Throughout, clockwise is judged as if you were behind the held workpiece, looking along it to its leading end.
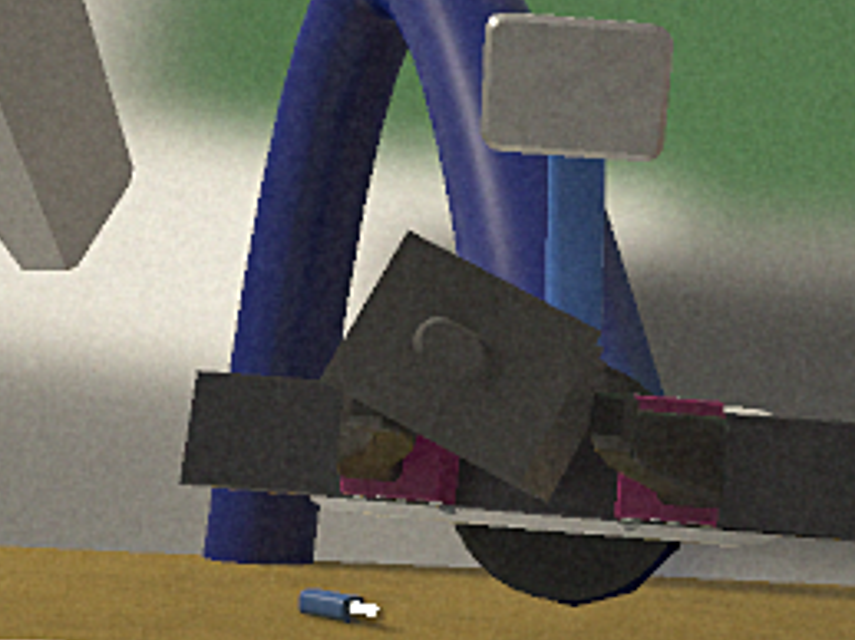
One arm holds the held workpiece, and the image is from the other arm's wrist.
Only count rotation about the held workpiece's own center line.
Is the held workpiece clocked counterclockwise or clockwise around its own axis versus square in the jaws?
counterclockwise

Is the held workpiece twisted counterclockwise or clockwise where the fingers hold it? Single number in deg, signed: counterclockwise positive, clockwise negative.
+23.6
